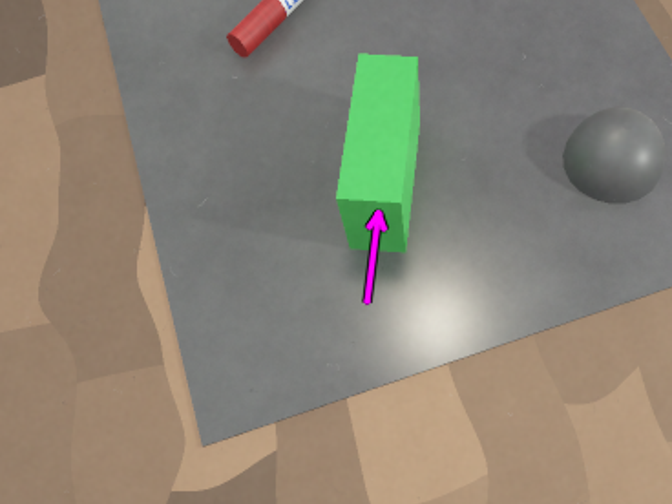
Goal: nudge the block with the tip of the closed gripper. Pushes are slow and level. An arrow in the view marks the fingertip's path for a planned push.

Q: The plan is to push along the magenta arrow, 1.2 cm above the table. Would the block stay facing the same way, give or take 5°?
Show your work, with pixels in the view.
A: The push goes from (367, 301) to (378, 213).
In the view, it goes mostly up.
The center of mass is at (382, 155). Projected to the push's height, it's at (384, 169).
The push's line passes through the center of mass.
Pushing up, through the center of mass, slides it with almost no turn.
Answer: Yes.
